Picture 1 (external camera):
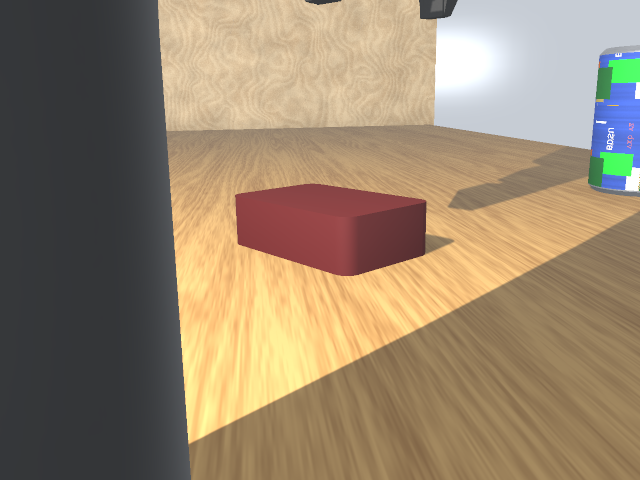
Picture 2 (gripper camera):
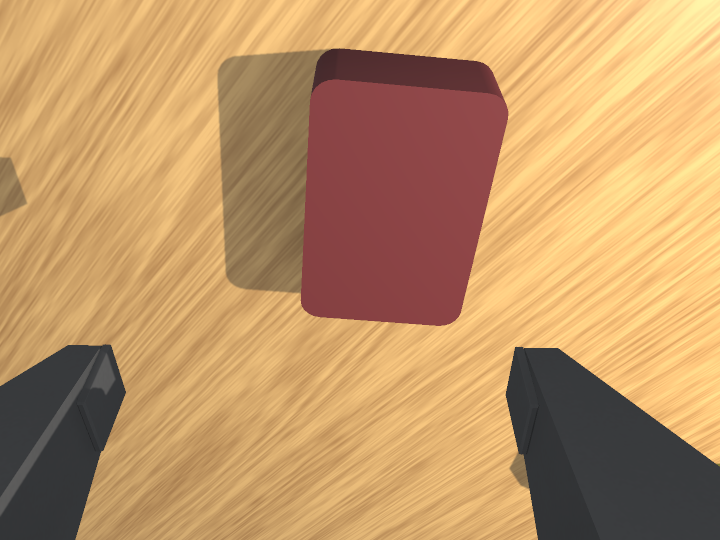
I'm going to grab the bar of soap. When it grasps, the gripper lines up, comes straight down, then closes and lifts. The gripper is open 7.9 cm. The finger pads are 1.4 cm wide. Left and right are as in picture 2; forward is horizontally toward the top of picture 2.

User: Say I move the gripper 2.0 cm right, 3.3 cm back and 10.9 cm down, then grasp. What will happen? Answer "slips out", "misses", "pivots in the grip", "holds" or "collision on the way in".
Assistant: holds

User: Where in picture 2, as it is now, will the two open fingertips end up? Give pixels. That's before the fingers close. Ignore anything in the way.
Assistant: (282, 215) and (499, 216)

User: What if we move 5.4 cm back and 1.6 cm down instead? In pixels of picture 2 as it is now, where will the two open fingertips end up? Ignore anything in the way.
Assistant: (180, 466) and (472, 468)

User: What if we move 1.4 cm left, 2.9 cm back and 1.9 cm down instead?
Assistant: (113, 395) and (425, 397)

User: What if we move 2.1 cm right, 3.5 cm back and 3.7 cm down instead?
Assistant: (261, 360) and (544, 362)

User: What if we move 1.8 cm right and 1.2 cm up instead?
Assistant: (193, 415) and (614, 417)

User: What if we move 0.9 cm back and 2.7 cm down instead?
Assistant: (161, 315) and (485, 317)

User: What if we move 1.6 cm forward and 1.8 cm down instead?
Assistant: (128, 252) and (505, 254)
